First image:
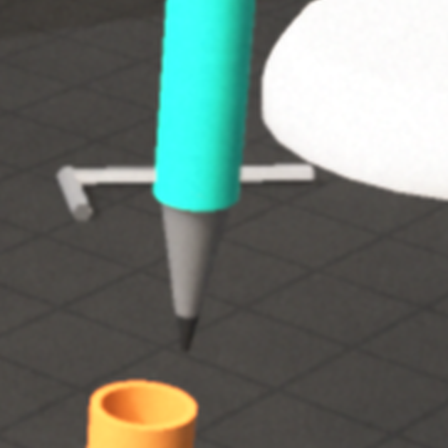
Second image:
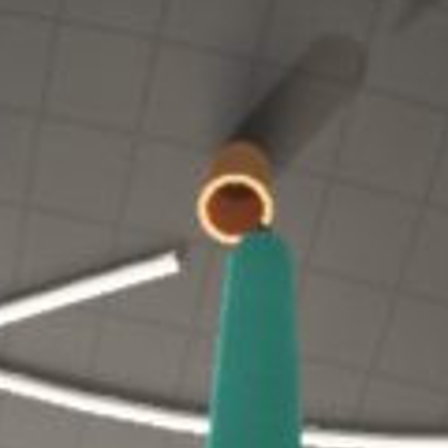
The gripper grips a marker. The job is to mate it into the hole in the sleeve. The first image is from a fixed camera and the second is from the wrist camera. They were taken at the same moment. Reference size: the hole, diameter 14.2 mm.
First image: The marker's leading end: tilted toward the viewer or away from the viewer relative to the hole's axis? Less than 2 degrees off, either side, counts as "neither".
neither

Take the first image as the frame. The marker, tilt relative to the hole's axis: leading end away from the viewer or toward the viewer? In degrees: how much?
0 degrees

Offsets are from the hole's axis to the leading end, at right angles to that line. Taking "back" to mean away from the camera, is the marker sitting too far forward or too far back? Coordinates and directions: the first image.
too far forward

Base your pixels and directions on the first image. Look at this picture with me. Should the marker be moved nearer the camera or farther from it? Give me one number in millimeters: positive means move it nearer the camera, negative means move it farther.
-2.4 mm

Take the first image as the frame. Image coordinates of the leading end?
(185, 350)

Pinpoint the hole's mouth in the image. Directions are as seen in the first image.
(143, 405)

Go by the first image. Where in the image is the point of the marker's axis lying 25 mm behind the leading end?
(196, 204)

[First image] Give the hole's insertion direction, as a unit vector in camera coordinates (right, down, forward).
[-0.01, 0.91, 0.42]

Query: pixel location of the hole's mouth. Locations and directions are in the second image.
(235, 209)

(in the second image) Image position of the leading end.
(262, 223)

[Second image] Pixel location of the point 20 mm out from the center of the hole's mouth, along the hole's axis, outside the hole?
(232, 234)

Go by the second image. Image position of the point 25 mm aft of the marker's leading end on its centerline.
(261, 259)

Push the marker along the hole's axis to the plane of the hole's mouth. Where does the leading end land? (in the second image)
(262, 209)

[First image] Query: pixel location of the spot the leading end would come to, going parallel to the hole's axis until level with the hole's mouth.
(180, 415)
